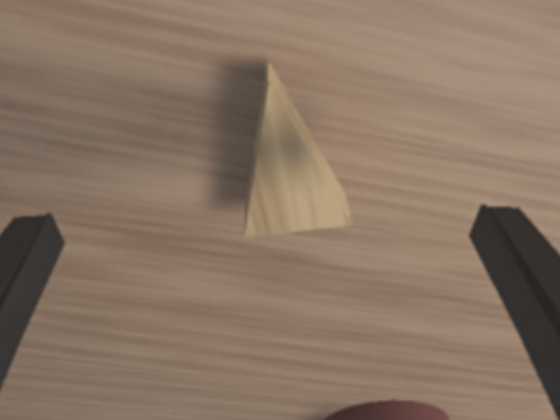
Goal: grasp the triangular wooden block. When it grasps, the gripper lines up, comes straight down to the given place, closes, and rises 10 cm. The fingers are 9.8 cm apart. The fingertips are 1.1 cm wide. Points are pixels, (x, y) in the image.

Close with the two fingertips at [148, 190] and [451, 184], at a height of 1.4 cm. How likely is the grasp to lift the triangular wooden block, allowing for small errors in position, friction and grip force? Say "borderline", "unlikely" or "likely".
borderline
